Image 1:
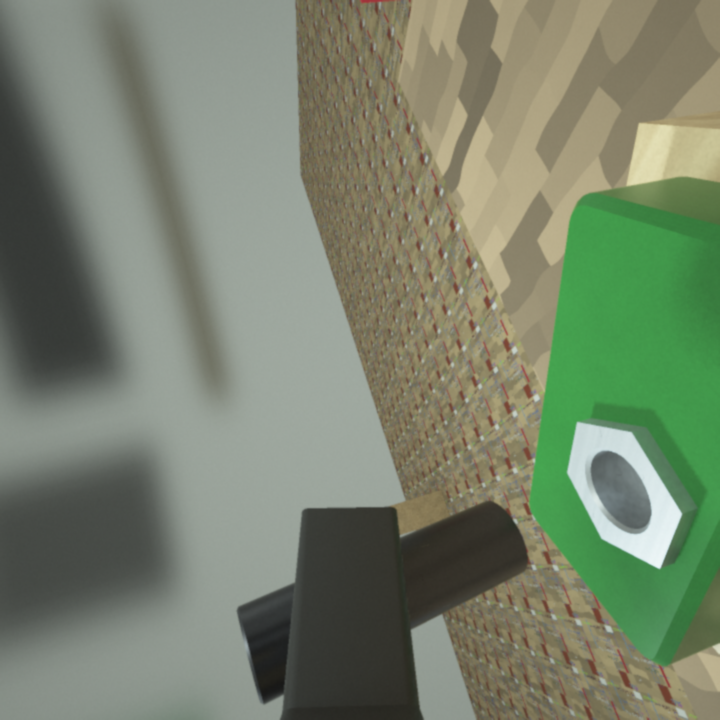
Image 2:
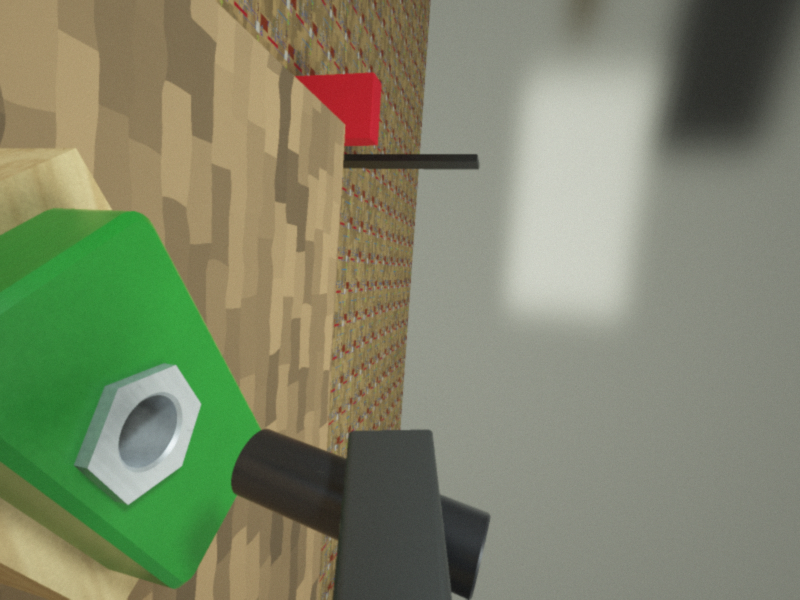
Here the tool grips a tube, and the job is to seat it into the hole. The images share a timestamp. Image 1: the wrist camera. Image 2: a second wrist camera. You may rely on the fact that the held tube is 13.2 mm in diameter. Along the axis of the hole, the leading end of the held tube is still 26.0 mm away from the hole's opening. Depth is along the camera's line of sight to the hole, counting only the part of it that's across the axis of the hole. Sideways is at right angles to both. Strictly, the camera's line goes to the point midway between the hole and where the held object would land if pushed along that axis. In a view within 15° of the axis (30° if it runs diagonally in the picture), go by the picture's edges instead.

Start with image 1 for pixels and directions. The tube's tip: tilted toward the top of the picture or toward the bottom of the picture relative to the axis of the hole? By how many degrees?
5 degrees up
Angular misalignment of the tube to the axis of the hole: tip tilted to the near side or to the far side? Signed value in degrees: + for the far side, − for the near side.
7
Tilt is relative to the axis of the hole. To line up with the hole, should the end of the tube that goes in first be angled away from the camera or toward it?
toward
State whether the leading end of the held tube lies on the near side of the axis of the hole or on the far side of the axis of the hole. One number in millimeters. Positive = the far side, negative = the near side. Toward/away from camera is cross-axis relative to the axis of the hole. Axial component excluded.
-1.4
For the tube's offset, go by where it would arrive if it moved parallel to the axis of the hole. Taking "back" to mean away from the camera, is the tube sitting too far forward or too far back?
too far forward
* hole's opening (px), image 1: x=615, y=490
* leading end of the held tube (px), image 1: x=501, y=536
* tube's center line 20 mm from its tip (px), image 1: x=404, y=581
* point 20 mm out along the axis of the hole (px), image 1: x=524, y=520
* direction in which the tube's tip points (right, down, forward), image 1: [0.91, -0.24, 0.35]
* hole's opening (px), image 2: x=153, y=431
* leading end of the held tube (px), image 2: x=254, y=461
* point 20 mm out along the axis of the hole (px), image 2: x=232, y=446
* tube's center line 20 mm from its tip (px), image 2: x=343, y=498
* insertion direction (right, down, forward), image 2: [-0.97, -0.08, 0.24]
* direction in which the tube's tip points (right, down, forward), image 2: [-0.93, -0.22, 0.30]
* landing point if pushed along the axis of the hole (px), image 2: x=148, y=439
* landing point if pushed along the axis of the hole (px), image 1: x=623, y=495
